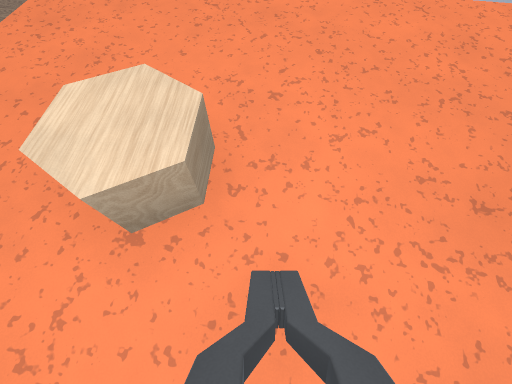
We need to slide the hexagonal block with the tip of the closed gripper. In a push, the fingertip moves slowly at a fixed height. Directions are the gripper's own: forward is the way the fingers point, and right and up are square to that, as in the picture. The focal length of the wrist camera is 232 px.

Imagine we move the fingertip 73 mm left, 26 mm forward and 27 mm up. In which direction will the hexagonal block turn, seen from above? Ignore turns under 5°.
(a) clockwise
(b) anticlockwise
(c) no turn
a
